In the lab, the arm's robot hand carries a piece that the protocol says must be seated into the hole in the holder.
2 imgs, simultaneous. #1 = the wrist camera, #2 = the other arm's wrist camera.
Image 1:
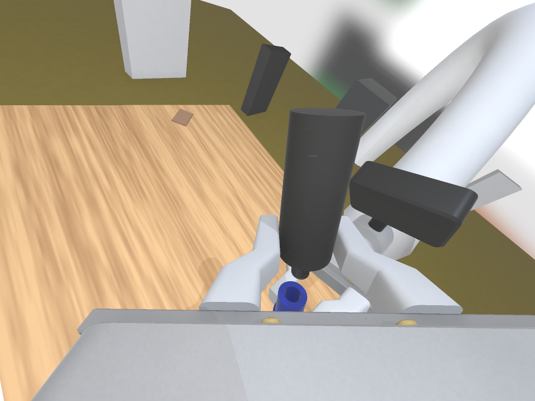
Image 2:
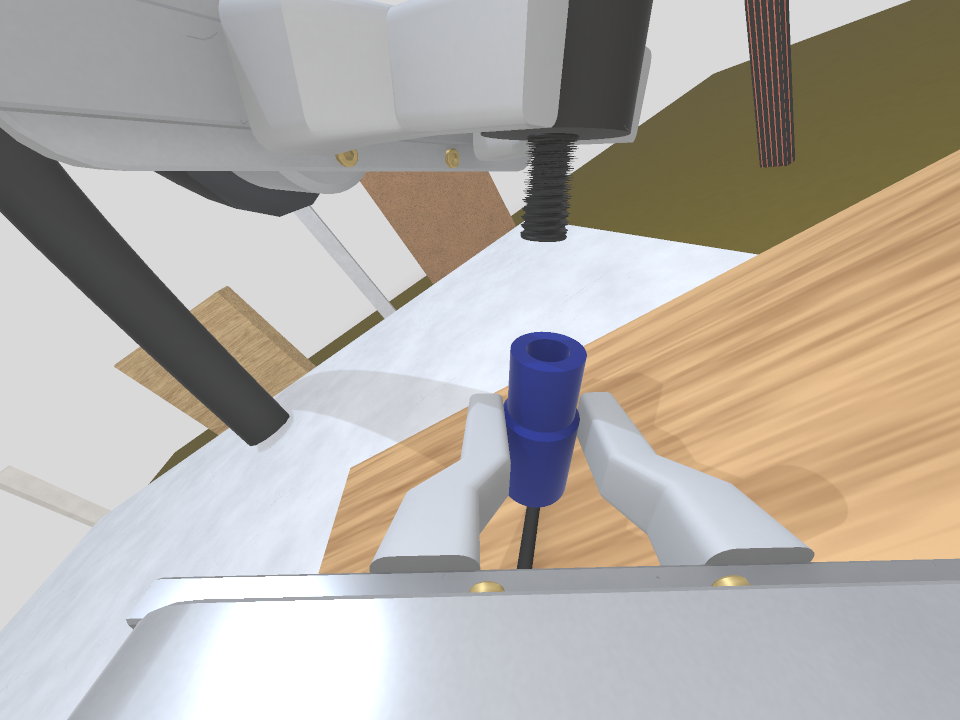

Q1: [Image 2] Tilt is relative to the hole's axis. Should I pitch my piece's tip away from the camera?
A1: Yes.

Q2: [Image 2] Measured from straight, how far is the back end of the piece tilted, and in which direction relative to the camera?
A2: 4°, away from the camera

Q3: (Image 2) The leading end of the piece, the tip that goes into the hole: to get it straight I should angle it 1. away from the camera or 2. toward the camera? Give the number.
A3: 1

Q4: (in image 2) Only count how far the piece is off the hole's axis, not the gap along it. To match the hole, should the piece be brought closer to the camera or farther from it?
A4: Closer

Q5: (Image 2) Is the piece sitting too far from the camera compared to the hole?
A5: Yes

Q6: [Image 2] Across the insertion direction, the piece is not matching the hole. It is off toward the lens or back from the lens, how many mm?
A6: Back from the lens, 2.1 mm.

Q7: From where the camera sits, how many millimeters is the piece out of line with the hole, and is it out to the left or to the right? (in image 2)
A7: 3.8 mm, to the left

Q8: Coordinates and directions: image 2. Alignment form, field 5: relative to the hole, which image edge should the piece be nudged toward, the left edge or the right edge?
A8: Right edge

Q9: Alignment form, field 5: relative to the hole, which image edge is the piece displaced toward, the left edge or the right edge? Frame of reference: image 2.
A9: Left edge
